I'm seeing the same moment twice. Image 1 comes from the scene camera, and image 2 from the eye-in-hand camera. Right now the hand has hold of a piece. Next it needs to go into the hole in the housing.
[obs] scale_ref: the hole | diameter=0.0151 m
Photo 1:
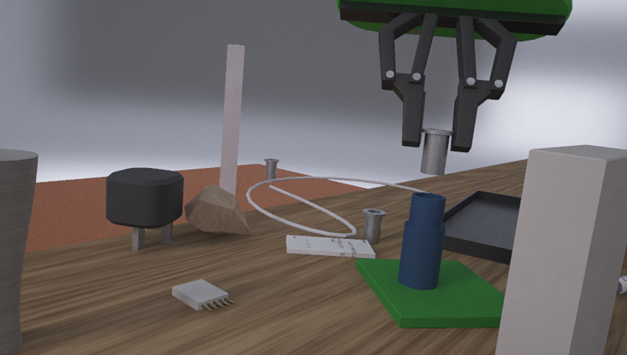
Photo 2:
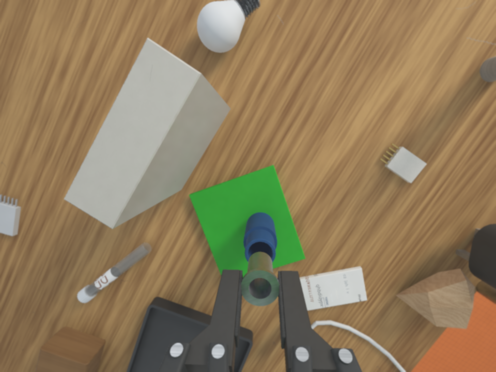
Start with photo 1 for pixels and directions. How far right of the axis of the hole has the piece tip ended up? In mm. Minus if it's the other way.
0
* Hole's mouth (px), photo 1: (429, 195)
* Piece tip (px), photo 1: (432, 173)
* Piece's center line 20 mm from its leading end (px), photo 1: (436, 138)
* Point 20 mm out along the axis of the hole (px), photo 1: (433, 161)
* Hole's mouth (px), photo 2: (260, 253)
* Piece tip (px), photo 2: (260, 263)
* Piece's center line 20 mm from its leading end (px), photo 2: (260, 283)
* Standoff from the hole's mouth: 13 mm
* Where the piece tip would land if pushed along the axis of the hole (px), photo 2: (260, 252)
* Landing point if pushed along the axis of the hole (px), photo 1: (429, 195)
